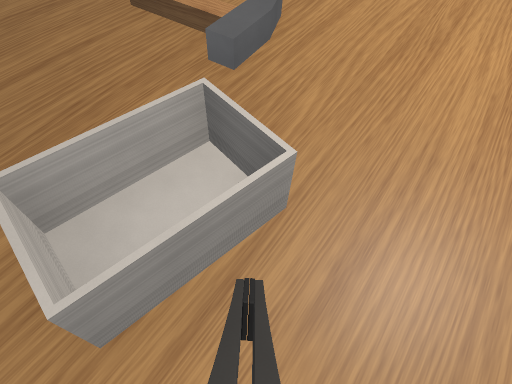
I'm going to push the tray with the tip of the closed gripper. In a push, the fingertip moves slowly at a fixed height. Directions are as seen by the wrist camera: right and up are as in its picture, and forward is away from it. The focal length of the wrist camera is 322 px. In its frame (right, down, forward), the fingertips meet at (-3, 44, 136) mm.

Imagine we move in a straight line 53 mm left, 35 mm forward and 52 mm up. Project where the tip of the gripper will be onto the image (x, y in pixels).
(151, 176)

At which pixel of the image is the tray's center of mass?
(160, 202)

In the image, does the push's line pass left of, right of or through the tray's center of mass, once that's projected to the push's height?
Through it

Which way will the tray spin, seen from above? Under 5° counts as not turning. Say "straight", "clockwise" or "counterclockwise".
straight

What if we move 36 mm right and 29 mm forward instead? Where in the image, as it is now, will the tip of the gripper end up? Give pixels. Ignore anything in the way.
(320, 276)

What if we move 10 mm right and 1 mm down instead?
(273, 298)

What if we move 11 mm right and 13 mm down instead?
(276, 326)

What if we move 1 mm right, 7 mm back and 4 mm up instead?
(250, 291)

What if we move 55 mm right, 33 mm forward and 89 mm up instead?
(354, 105)

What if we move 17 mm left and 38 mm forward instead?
(219, 272)

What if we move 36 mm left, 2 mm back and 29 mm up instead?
(162, 227)

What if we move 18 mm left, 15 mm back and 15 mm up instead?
(200, 267)
